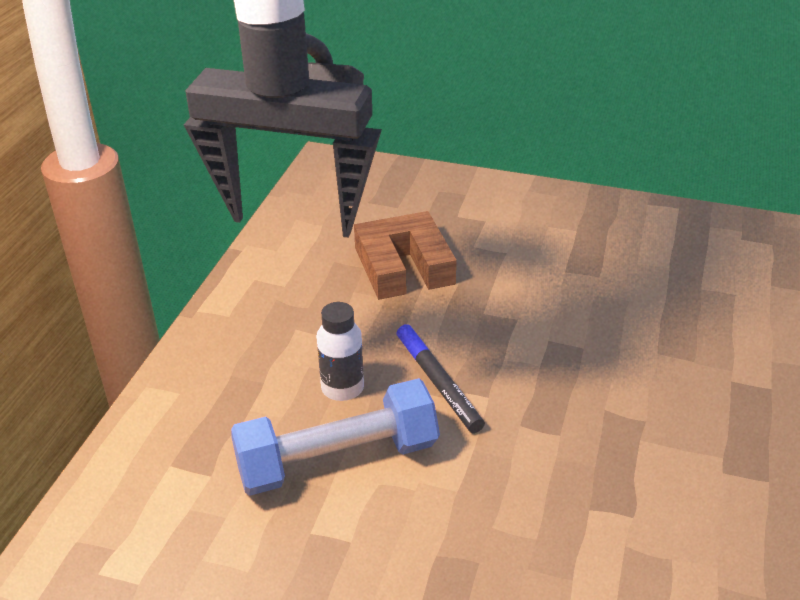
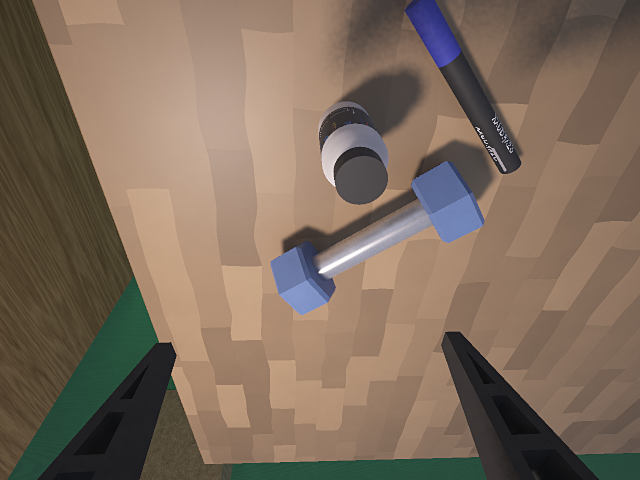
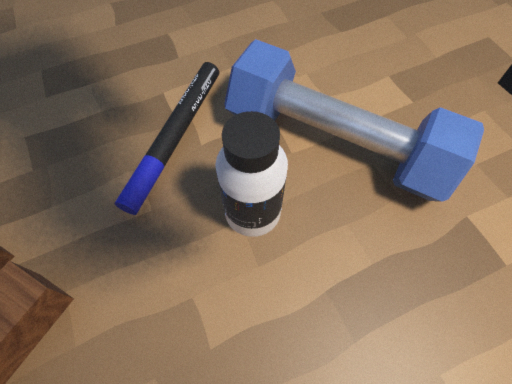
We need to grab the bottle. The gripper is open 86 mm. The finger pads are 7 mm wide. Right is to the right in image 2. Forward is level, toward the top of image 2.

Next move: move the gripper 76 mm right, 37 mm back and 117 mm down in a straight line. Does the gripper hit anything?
No.
